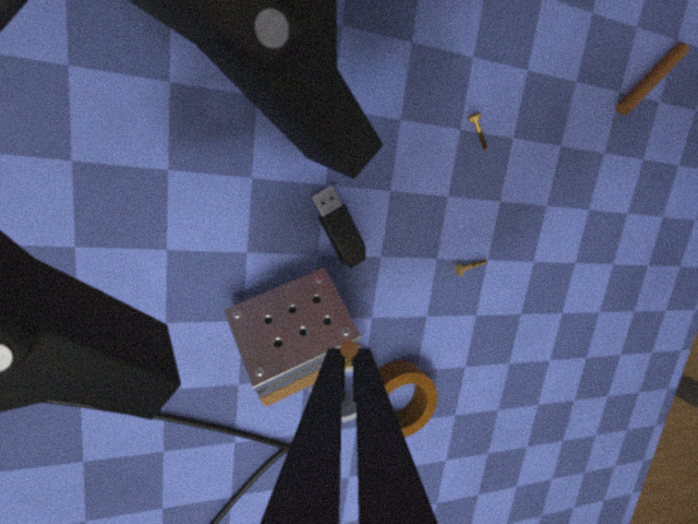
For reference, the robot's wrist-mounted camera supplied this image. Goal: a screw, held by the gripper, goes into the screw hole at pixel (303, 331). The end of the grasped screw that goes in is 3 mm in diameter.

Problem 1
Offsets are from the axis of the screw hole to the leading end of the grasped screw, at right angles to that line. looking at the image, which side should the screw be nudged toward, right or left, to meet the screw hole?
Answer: left
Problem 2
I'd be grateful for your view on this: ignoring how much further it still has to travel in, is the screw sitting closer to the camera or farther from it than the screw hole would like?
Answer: closer
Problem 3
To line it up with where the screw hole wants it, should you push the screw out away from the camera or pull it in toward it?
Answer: Push out
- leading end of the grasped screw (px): [348, 364]
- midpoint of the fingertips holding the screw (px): [348, 353]
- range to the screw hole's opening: 20.5 cm
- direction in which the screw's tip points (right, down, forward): [-0.01, 0.50, 0.86]
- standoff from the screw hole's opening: 7.6 mm
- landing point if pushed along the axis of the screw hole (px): [348, 369]
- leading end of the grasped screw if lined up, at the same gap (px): [301, 325]
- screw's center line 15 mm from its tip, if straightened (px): [348, 353]
